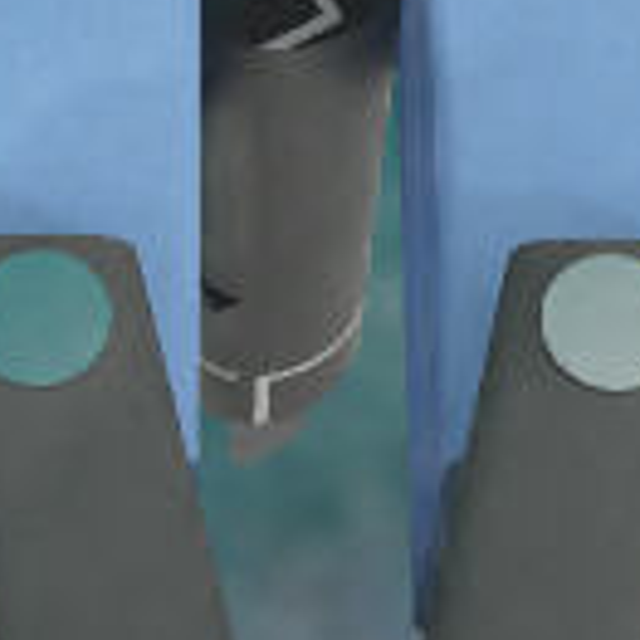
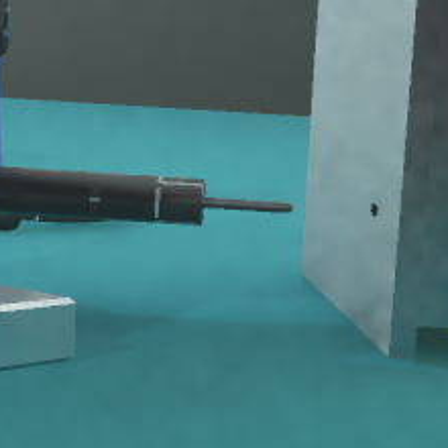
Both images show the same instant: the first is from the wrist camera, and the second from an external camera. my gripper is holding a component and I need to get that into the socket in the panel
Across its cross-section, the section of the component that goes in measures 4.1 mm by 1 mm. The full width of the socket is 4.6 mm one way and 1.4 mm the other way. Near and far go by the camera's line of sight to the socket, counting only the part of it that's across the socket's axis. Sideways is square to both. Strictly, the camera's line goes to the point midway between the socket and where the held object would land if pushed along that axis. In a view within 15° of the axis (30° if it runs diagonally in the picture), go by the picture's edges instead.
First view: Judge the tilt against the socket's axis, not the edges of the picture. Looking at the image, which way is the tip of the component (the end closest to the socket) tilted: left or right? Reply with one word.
left
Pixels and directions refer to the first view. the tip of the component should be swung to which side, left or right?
right
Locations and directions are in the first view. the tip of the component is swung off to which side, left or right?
left
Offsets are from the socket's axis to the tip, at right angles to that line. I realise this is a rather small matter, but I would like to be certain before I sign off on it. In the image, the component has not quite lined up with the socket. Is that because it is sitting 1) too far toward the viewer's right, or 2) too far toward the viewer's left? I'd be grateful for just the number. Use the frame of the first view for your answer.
1
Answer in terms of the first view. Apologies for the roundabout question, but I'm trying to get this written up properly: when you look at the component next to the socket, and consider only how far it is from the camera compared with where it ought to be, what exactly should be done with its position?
Move it closer to the camera
